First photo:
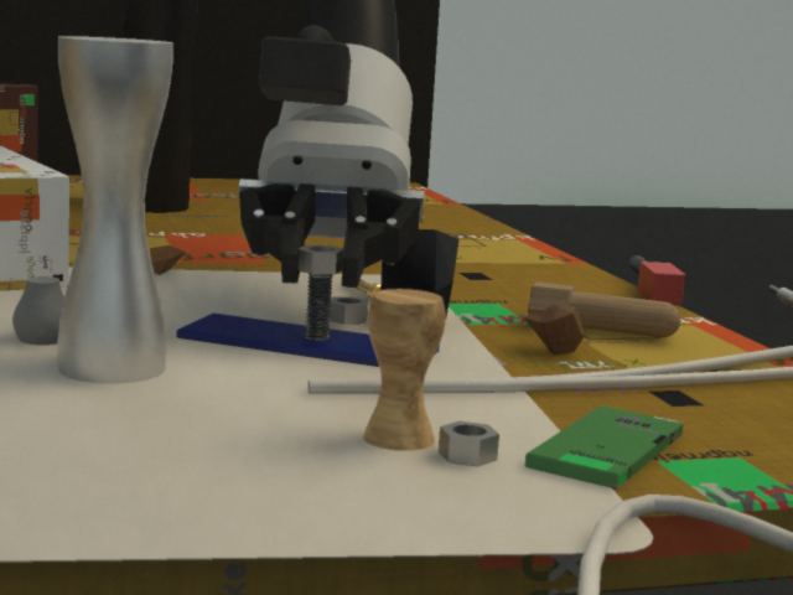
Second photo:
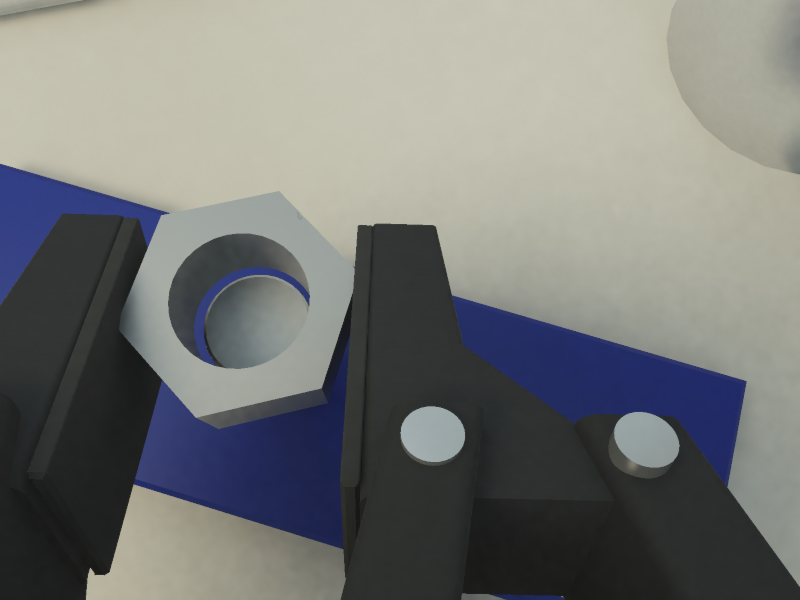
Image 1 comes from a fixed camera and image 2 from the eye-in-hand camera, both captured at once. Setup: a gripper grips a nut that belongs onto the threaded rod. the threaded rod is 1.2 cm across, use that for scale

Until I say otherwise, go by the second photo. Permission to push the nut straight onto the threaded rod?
Yes. It's lined up and straight, so push it straight on.
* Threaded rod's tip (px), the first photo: (320, 273)
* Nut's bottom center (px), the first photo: (320, 270)
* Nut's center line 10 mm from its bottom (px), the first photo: (321, 249)
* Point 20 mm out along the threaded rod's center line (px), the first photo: (322, 231)
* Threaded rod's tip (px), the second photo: (257, 326)
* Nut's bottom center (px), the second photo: (256, 325)
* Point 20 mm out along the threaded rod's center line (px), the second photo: (217, 274)
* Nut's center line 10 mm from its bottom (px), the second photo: (239, 300)
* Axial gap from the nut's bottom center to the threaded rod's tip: 2 mm
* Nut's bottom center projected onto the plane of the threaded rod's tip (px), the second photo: (258, 328)
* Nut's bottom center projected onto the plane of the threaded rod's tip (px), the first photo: (320, 273)
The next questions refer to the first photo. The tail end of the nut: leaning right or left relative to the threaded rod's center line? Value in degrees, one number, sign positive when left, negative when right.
+1
